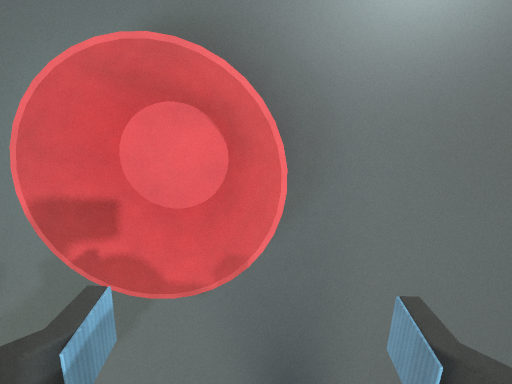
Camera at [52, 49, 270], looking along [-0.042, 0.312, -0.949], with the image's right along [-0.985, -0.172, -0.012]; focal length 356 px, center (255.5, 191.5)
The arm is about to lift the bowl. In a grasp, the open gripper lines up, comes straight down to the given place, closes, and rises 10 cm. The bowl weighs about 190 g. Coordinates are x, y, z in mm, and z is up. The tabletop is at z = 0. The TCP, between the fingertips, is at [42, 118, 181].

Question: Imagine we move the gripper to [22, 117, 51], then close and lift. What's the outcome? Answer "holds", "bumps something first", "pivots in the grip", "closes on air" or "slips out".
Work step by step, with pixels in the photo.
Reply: Open fingertips: [223, 190] and [351, 194]
Their height above the table: 51 mm
Way in: clear.
The fingers overlap it by 16 mm from their tips.
Width at the pads: 12 mm
Once gripped, the pads press on it about 20° from head-on.
Weight: about 190 g
Center of mass: [165, 165], 76 mm horizontally from the middle of where it's gripped
That's more twist than the pads can resist.
Answer: pivots in the grip
